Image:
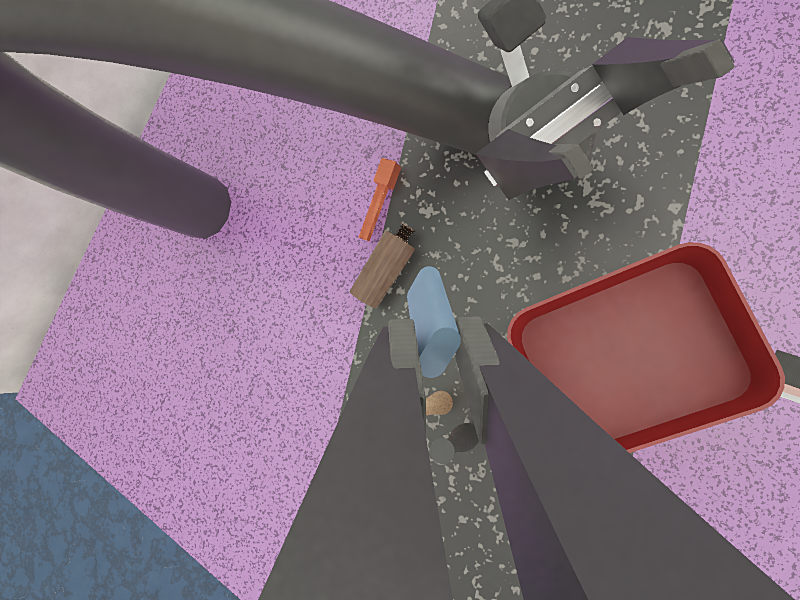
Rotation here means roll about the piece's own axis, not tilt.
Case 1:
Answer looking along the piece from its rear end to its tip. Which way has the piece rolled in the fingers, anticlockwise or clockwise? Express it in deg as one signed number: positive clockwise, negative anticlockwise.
29
